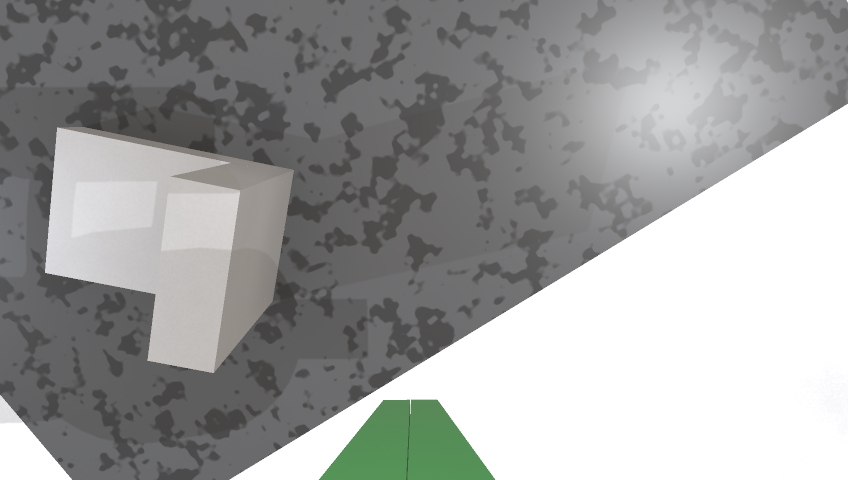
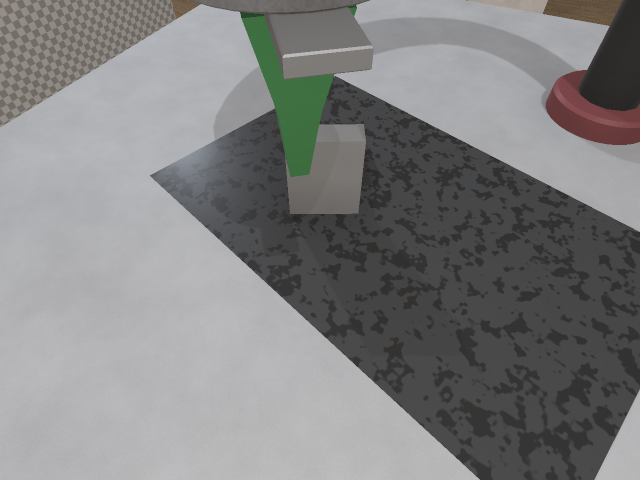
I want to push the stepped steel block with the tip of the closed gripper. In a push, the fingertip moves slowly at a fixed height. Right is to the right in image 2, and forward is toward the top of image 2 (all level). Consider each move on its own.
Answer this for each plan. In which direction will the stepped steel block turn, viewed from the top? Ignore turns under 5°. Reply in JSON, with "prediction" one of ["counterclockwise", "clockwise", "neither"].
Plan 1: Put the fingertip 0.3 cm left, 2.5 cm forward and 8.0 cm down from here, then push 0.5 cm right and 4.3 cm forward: {"prediction": "clockwise"}
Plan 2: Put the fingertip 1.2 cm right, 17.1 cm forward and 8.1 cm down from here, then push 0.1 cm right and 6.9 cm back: {"prediction": "neither"}
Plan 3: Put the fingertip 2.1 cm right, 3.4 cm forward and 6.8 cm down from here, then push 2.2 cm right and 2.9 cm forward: {"prediction": "counterclockwise"}
